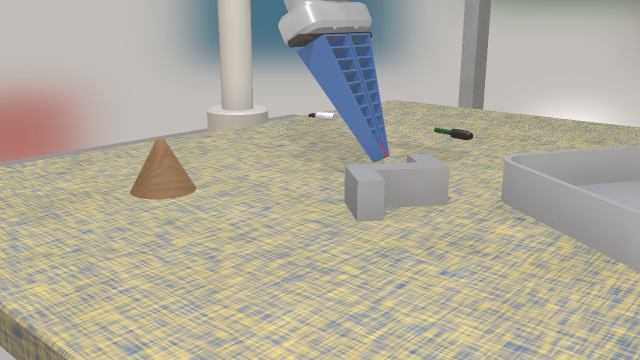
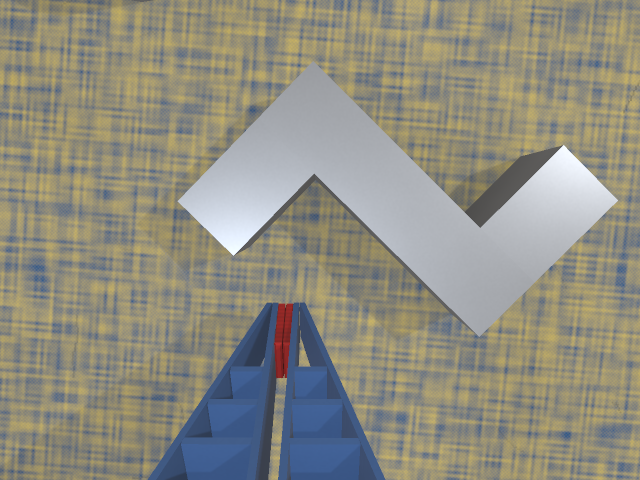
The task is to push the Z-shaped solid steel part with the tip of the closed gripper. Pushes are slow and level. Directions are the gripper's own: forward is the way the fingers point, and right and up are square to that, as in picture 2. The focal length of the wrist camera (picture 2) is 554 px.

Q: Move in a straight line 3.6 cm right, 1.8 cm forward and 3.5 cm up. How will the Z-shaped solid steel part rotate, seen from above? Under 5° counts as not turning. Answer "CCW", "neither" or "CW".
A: neither

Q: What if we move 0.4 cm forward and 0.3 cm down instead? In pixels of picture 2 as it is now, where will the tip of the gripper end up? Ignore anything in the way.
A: [287, 318]

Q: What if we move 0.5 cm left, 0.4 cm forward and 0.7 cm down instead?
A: [269, 329]

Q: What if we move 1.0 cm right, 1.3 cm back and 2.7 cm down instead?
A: [322, 425]
